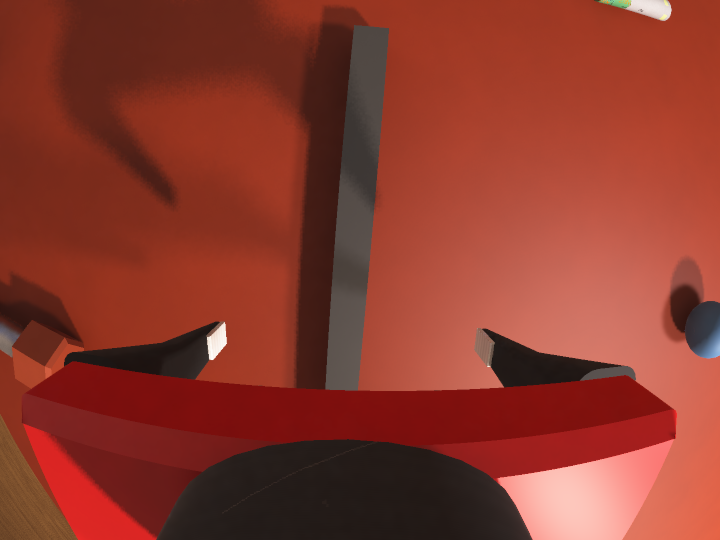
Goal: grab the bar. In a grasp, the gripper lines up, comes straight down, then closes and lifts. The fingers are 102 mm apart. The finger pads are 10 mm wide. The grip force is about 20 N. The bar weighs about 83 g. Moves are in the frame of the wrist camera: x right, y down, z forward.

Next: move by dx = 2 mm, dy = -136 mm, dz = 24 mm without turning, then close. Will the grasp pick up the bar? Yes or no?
Yes

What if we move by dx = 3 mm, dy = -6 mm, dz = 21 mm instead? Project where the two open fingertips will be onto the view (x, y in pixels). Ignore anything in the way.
(248, 312) and (469, 317)

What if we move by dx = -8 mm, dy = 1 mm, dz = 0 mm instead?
(209, 334) and (457, 342)

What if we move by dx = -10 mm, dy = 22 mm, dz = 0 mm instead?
(206, 382) and (449, 391)

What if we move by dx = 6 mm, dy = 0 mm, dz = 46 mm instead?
(266, 318) and (459, 323)
